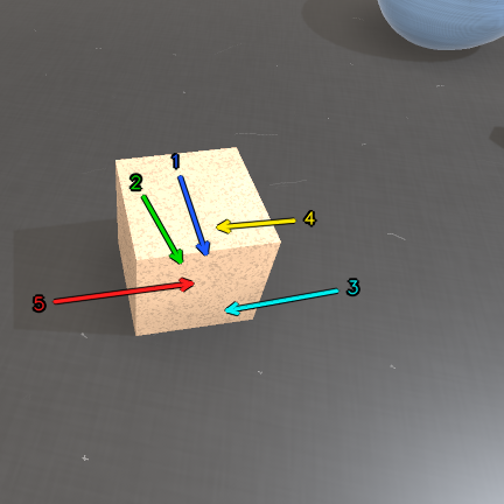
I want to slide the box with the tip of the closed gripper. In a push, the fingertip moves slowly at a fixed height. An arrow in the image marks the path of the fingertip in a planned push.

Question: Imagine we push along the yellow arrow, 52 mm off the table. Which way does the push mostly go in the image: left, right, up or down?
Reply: left

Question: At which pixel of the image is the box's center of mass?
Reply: (185, 241)

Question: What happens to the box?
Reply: It slides, and turns clockwise by about 15° (seen from above).
